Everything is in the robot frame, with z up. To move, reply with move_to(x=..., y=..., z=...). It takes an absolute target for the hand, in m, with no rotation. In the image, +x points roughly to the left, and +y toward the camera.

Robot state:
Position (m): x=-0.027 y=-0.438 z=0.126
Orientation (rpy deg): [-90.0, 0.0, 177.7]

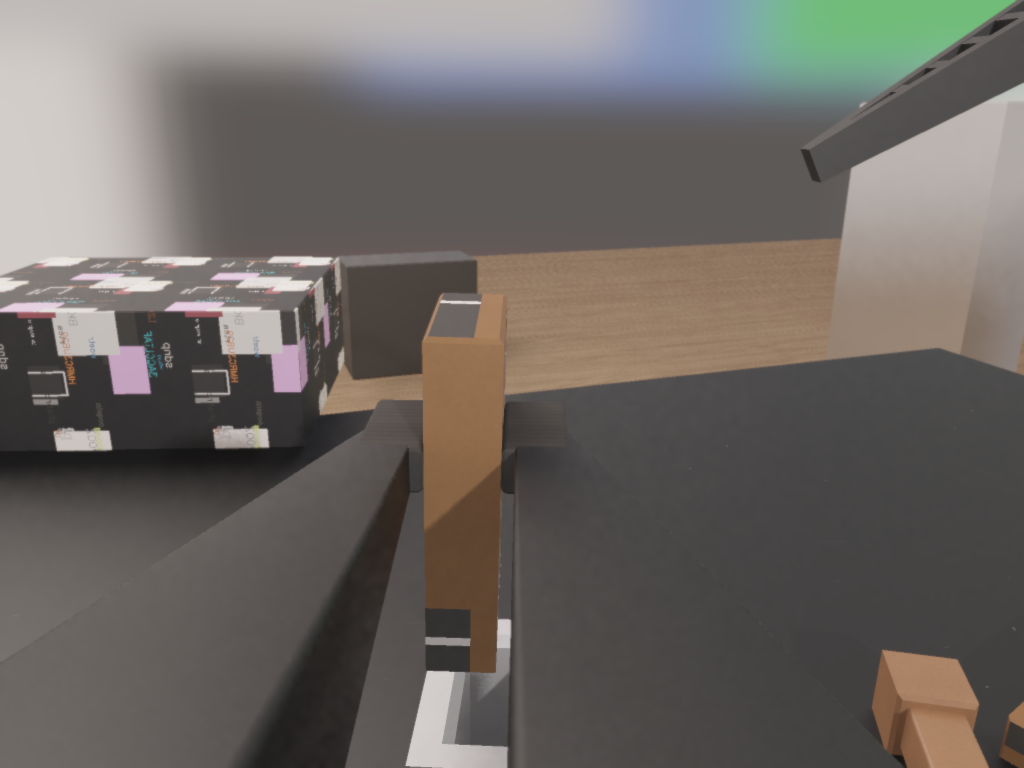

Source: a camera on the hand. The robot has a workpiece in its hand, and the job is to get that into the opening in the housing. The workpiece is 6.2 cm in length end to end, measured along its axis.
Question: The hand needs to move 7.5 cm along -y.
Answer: move_to(x=-0.027, y=-0.513, z=0.126)
